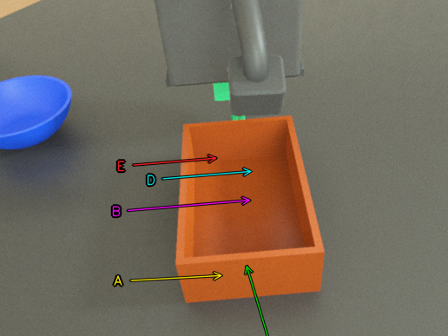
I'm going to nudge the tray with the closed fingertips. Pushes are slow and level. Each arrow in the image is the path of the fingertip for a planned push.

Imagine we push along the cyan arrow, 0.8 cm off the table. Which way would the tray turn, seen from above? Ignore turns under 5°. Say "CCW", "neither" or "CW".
CW

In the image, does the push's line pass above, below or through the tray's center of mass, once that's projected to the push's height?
Above it

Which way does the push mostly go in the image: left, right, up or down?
right
